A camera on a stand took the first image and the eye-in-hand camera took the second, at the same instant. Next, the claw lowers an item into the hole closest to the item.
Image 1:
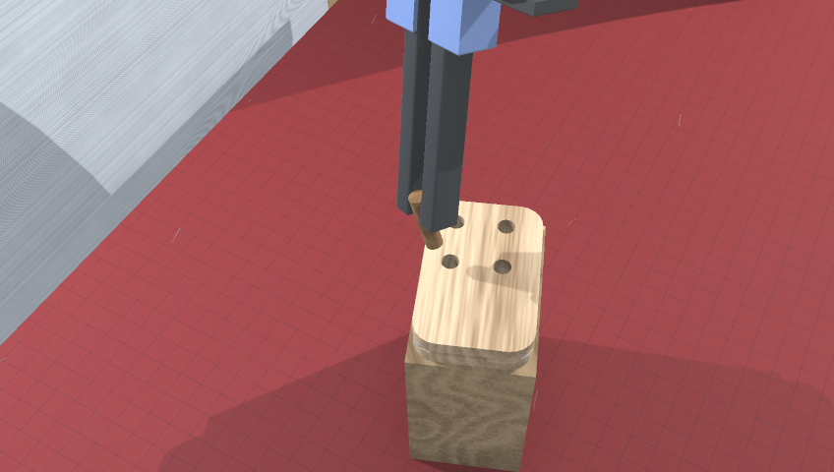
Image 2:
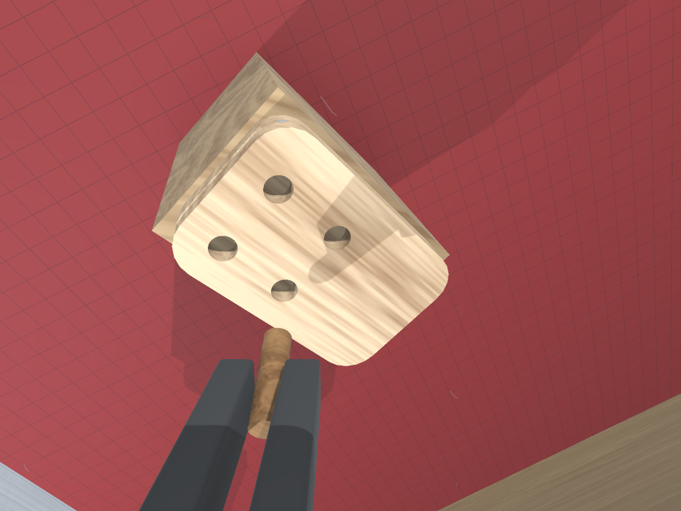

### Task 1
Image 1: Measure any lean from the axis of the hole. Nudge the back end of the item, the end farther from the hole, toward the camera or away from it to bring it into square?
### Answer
Toward the camera
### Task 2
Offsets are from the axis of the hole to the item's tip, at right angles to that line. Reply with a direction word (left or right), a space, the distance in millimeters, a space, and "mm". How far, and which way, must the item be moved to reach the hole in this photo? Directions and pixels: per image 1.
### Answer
right 8 mm
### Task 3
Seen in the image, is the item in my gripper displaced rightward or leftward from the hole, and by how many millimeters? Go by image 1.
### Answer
Leftward, 8 mm
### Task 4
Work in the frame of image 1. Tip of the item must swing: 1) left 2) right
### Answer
1
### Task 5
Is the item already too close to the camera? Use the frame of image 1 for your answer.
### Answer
Yes
